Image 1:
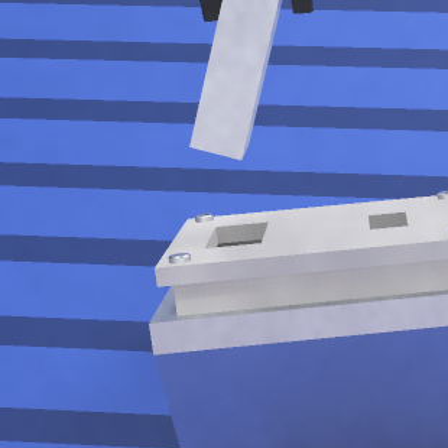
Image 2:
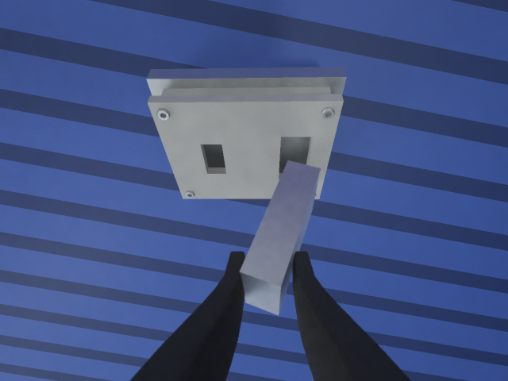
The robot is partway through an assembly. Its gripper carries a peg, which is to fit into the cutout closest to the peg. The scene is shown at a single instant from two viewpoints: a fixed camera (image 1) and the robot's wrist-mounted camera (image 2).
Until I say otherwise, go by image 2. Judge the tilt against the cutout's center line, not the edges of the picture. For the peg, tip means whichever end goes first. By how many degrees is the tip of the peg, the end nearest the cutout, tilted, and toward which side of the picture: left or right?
20° to the right
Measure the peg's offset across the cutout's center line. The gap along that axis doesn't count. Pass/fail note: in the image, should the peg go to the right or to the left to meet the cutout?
To the left
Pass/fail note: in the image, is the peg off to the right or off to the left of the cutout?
Off to the right
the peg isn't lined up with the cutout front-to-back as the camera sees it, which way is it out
forward, toward the camera
